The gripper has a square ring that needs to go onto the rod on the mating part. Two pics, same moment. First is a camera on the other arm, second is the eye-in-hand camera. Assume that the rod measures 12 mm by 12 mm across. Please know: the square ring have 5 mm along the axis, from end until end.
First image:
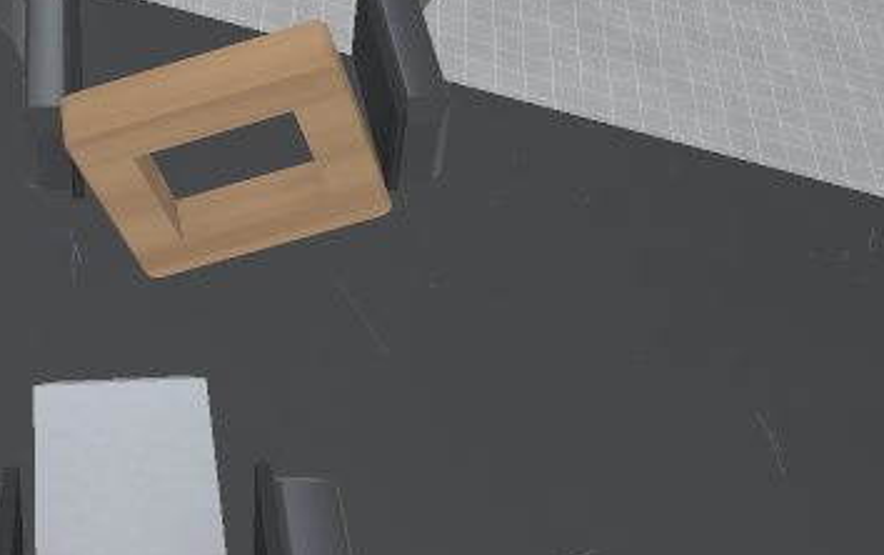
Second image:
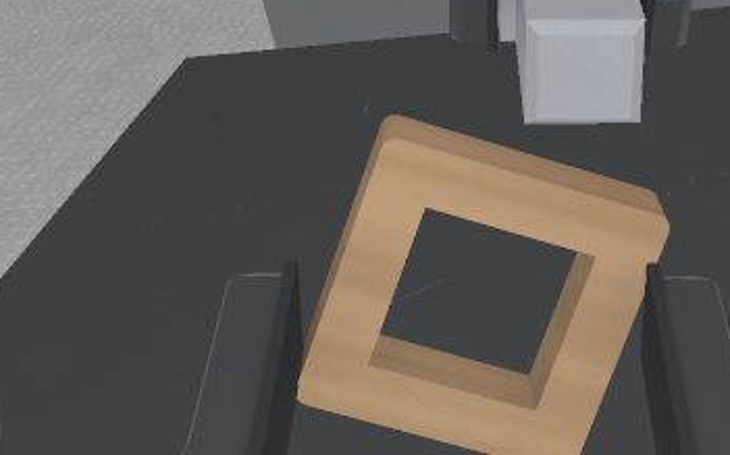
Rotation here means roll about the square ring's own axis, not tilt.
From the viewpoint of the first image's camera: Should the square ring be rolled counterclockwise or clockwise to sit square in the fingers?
clockwise

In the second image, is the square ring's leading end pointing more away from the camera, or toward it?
away

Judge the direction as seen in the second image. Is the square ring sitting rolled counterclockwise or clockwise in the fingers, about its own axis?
clockwise

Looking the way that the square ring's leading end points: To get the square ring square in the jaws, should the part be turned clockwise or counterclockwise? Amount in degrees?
counterclockwise, 19°

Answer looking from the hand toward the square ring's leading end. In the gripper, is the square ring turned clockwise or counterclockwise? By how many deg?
clockwise, 19°
